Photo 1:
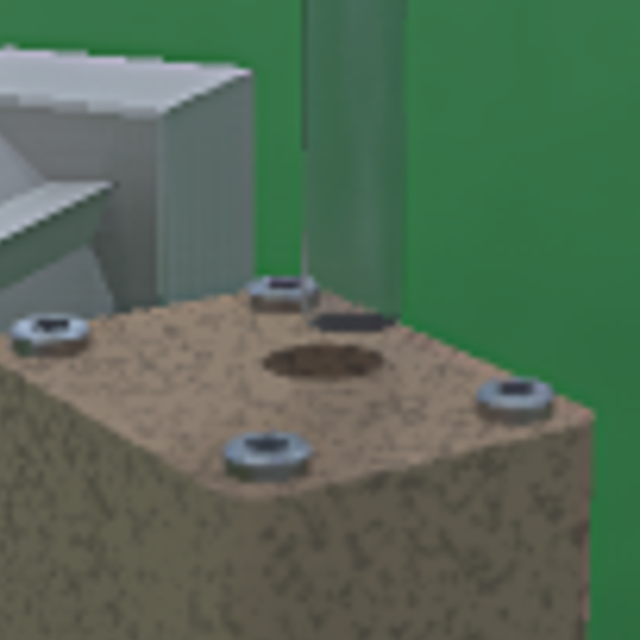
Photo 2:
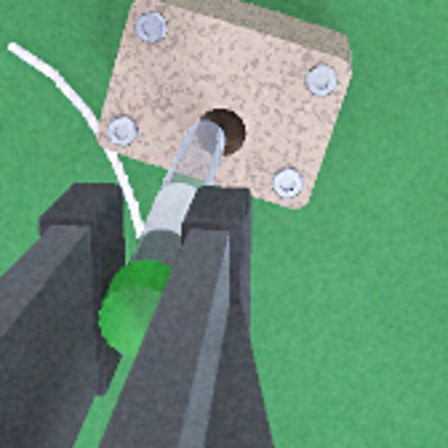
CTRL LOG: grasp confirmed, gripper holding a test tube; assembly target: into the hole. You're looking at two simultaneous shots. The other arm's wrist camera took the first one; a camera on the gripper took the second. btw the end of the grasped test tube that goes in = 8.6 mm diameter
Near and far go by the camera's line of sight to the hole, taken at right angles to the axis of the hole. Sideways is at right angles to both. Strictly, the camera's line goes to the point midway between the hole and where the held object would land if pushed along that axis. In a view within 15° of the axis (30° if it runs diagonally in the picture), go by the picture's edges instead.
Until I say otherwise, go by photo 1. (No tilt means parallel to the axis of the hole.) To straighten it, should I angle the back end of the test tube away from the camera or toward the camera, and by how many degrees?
Toward the camera, 3 degrees
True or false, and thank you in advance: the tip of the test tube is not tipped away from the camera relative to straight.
True
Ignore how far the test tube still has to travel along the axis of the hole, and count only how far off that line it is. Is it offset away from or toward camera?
Toward
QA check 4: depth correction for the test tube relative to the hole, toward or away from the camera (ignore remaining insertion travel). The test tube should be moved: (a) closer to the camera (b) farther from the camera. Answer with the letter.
b
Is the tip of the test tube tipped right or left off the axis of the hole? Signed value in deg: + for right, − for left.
0
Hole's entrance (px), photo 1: [323, 361]
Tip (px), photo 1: [352, 323]
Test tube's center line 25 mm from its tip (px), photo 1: [355, 35]
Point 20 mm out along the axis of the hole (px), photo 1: [324, 137]
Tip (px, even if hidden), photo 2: [205, 138]
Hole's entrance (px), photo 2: [221, 132]
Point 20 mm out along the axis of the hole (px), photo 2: [208, 157]
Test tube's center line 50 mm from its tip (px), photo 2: [171, 230]
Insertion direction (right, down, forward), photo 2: [0.04, -0.33, 0.94]
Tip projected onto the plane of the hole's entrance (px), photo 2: [207, 134]
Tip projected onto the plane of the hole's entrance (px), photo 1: [352, 366]
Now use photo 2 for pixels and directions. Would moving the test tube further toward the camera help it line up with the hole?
Yes
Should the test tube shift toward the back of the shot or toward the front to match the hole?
Toward the front
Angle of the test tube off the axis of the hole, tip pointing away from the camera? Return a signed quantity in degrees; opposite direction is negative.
-1
